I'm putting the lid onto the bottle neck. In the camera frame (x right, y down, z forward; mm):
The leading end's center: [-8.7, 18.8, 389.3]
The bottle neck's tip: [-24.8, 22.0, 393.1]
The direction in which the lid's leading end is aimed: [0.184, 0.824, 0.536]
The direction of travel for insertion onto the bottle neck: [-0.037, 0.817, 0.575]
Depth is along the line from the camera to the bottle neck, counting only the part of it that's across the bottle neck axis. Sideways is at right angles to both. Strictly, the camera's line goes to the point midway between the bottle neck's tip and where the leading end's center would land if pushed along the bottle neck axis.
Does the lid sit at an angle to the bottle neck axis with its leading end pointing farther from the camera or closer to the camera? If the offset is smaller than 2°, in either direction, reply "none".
Closer

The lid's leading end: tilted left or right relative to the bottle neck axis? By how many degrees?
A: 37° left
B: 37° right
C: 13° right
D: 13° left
C

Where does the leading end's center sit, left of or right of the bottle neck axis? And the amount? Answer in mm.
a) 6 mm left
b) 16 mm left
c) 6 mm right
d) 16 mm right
d

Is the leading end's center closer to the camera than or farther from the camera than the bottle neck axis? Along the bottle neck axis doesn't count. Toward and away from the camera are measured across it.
Closer
